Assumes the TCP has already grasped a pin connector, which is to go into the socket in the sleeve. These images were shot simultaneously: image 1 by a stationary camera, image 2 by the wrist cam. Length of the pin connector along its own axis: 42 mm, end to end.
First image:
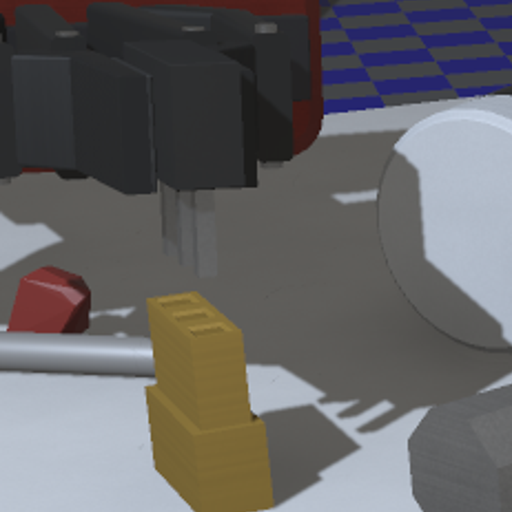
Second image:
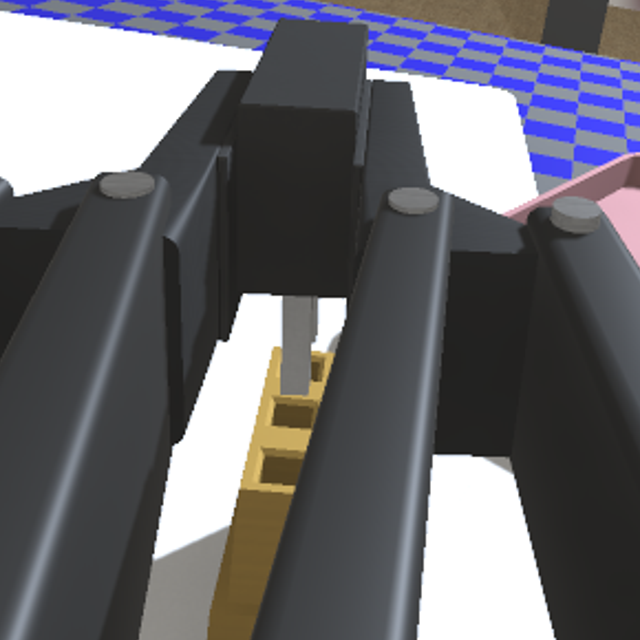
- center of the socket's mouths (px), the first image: x=193, y=314
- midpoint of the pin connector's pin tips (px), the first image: x=189, y=264
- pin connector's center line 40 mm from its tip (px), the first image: x=180, y=60
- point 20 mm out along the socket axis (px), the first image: x=181, y=216
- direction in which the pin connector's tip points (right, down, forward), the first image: [-0.02, 0.97, 0.24]
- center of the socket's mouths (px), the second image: x=292, y=412
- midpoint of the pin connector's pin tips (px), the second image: x=304, y=335
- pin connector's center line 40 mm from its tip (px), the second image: x=312, y=71
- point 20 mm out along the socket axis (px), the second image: x=307, y=290
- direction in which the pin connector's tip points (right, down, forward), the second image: [-0.09, 0.92, 0.38]
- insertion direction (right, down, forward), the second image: [-0.16, 0.93, 0.33]
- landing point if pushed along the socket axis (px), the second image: x=296, y=400
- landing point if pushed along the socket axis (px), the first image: x=196, y=318

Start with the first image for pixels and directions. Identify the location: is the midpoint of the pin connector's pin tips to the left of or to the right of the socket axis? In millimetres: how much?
0 mm

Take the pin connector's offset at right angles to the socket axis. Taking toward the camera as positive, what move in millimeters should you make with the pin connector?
-3 mm

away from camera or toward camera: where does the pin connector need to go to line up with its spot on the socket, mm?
away from camera, 3 mm

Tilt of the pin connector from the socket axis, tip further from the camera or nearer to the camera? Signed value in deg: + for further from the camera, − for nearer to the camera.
-4

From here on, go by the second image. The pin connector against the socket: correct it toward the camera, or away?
toward the camera

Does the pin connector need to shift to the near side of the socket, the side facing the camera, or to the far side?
near
